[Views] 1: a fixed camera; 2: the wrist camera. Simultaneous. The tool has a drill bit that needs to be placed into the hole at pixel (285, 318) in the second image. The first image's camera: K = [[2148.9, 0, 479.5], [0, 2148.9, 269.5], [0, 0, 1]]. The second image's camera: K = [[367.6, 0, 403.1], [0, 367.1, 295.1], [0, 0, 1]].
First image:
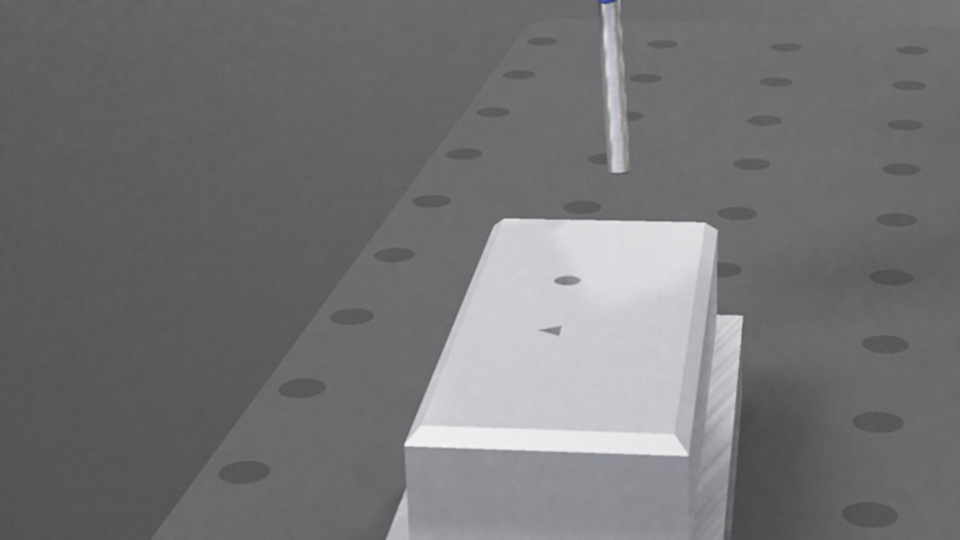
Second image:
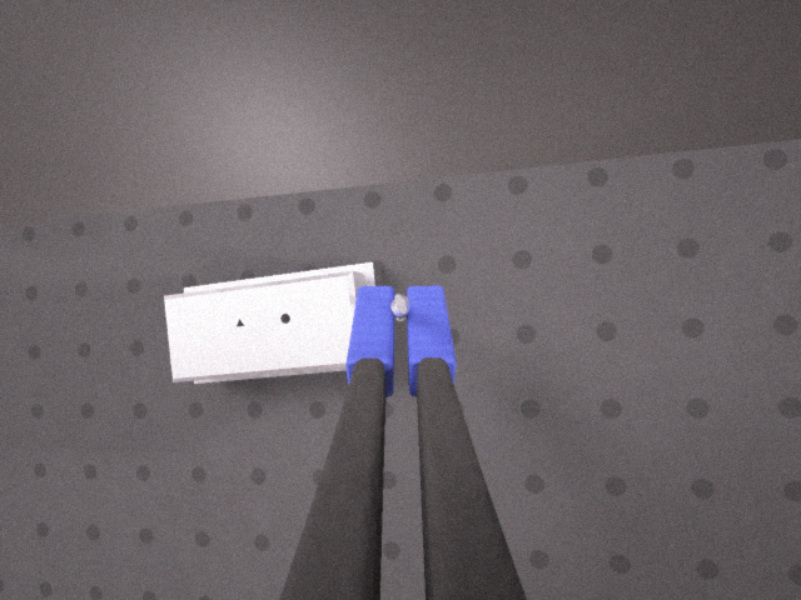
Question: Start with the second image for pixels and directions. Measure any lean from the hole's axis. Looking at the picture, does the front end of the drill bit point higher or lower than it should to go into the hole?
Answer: lower
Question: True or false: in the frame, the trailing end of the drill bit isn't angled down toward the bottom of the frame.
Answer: True
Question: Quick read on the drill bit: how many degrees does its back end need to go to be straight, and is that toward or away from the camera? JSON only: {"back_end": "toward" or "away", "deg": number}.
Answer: {"back_end": "away", "deg": 10.6}
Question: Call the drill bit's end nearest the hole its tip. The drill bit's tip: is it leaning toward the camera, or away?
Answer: away
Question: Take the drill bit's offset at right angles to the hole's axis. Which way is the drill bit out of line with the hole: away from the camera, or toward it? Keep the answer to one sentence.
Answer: It is out of line toward the camera.
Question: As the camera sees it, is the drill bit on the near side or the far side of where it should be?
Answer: the near side
